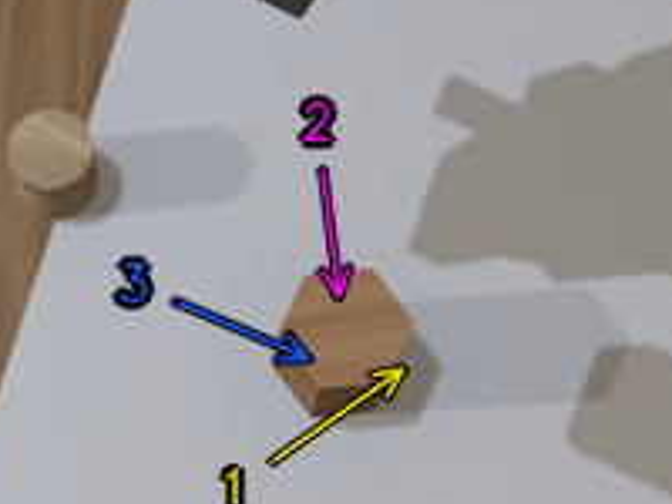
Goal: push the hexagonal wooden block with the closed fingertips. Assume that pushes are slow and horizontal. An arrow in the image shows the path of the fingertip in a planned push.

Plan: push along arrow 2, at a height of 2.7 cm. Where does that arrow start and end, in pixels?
From [322, 170] to [338, 295]

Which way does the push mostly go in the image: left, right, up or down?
down

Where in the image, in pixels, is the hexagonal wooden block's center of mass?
[341, 344]

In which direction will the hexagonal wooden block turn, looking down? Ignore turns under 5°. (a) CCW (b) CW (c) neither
c
